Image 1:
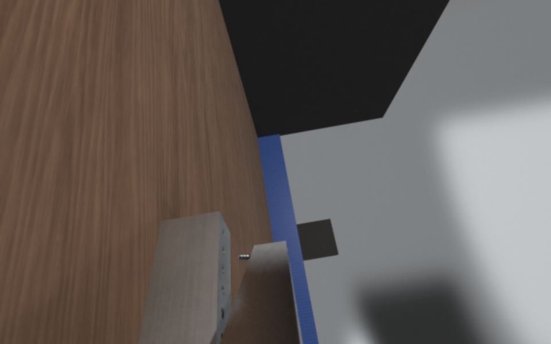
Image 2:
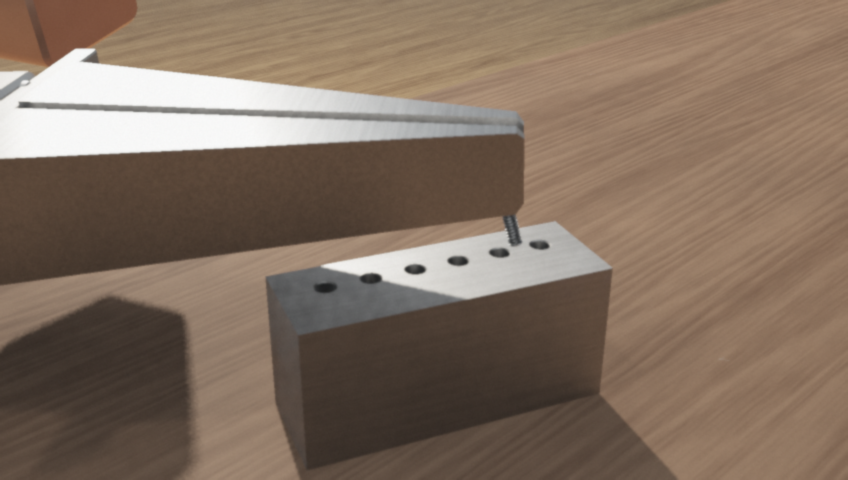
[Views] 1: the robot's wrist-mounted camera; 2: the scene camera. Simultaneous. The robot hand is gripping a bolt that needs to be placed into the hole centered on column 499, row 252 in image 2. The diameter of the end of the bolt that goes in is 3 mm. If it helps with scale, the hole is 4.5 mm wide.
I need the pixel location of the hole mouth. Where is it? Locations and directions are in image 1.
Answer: (223, 250)
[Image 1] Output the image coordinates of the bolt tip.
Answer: (239, 257)
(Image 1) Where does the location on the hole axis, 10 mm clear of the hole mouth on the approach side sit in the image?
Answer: (242, 247)
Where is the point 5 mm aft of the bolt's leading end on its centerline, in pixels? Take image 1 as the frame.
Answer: (247, 257)
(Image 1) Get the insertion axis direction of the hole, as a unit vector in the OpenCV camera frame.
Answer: [-0.98, 0.17, 0.02]
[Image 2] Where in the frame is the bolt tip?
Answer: (515, 243)
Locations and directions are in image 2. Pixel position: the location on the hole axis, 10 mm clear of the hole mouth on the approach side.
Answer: (501, 210)
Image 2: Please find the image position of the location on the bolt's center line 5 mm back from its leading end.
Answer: (510, 222)
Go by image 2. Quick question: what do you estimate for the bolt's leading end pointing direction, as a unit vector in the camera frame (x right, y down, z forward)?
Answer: [0.25, 0.88, 0.42]
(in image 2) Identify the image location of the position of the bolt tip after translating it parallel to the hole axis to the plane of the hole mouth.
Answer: (514, 270)
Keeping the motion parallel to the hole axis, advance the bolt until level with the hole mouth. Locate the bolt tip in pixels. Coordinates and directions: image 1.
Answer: (227, 259)
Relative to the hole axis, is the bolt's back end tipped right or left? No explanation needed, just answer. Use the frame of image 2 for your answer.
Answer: left
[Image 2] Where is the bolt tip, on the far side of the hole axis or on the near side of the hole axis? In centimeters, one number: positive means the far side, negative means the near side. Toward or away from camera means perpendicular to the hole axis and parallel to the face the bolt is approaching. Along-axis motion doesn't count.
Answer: -0.79
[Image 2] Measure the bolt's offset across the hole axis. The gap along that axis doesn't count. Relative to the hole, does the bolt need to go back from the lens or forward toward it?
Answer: Back from the lens, 7.9 mm.
